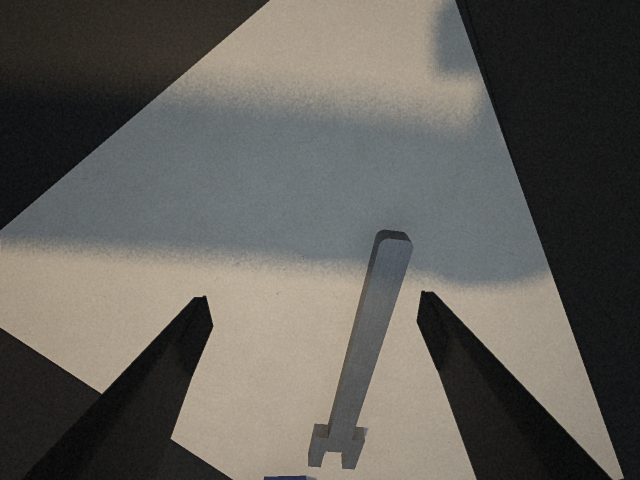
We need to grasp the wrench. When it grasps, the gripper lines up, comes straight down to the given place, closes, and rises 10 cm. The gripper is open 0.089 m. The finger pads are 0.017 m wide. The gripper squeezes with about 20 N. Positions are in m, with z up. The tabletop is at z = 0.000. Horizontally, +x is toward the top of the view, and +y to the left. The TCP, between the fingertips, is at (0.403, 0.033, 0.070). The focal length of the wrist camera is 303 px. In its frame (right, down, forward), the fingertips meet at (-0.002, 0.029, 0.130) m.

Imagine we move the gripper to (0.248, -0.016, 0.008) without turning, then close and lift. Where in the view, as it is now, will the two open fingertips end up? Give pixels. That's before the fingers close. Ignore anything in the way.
(320, 403) and (426, 400)

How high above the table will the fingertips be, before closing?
0.008 m

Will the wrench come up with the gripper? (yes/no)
yes
